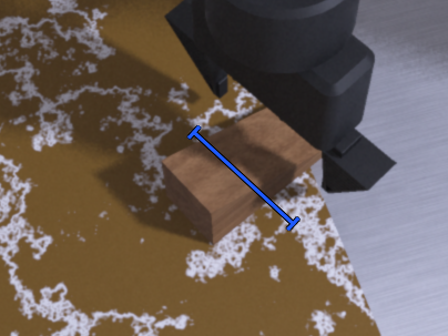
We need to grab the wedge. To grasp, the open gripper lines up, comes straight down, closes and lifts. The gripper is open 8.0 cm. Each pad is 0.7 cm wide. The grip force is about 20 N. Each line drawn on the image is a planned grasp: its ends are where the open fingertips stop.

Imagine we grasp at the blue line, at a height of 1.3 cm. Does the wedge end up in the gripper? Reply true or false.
true
